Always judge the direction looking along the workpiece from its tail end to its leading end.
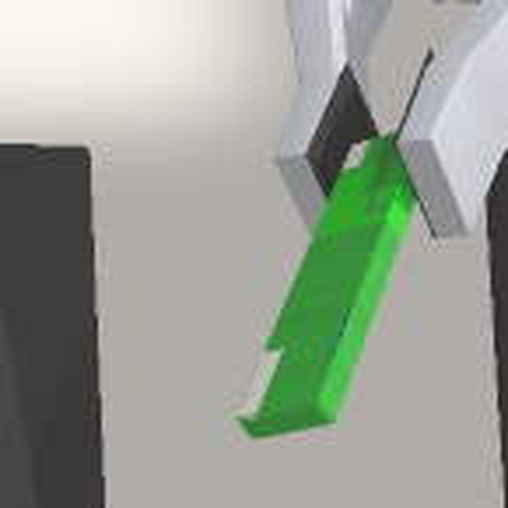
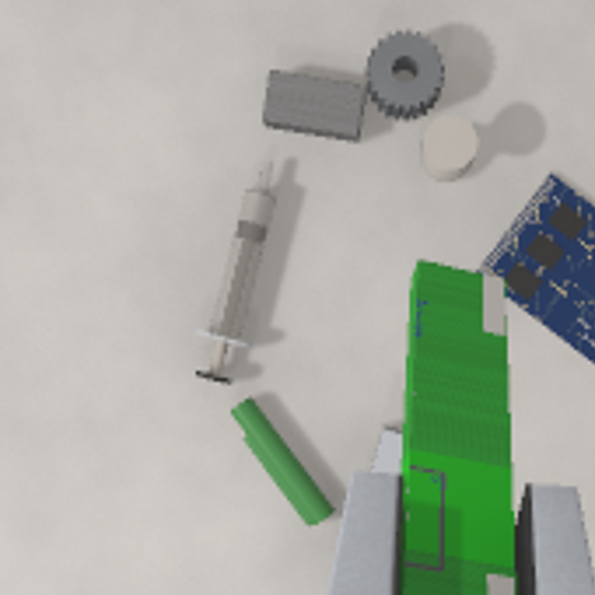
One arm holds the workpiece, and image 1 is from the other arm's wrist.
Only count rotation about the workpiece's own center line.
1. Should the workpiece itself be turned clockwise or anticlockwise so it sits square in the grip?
anticlockwise
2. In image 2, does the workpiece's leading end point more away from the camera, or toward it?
away
